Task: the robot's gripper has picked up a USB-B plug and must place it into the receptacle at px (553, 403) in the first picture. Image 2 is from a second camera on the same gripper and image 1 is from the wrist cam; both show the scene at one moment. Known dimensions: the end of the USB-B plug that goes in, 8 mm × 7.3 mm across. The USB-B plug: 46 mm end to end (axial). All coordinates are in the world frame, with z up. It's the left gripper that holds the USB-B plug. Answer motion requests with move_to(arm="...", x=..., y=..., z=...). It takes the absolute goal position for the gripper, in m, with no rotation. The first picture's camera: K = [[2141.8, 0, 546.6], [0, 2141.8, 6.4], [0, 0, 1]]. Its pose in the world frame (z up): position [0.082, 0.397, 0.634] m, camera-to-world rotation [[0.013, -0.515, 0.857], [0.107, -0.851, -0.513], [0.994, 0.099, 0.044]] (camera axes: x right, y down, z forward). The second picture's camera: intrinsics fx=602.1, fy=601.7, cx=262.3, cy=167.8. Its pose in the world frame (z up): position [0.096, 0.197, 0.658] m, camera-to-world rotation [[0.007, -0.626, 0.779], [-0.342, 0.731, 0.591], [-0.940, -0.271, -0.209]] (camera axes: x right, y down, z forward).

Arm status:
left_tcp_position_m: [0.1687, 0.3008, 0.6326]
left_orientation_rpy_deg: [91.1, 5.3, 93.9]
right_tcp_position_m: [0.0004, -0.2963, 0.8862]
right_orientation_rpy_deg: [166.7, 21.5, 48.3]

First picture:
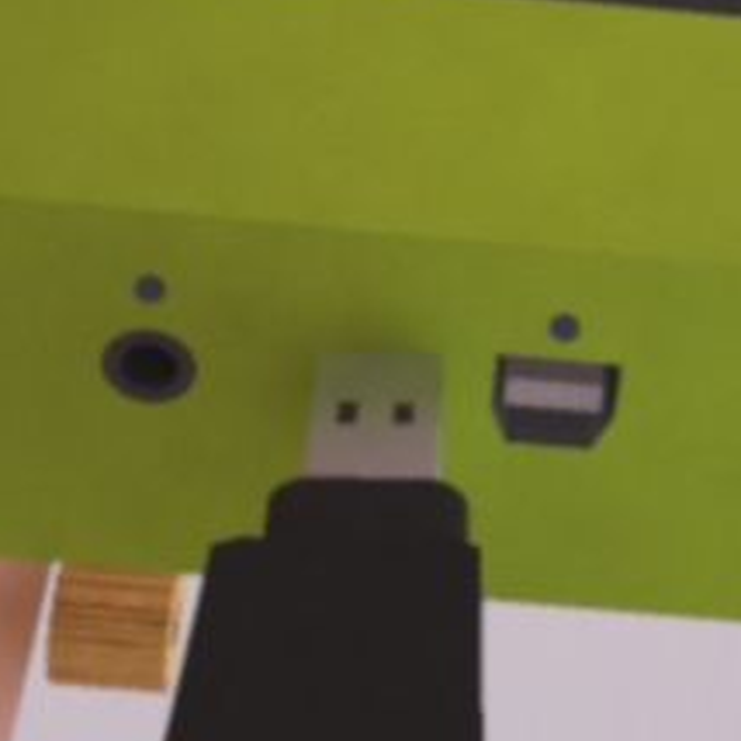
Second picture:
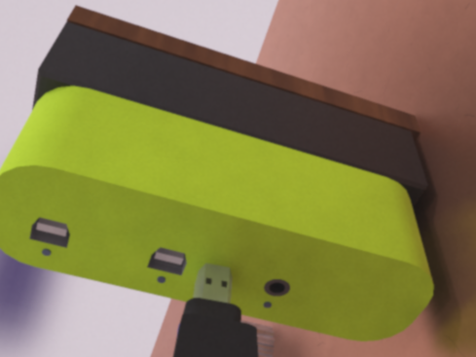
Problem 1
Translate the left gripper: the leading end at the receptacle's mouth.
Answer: move_to(arm="left", x=0.1693, y=0.3004, z=0.6439)

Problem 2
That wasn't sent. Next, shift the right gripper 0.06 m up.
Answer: move_to(arm="right", x=0.0004, y=-0.2963, z=0.9462)
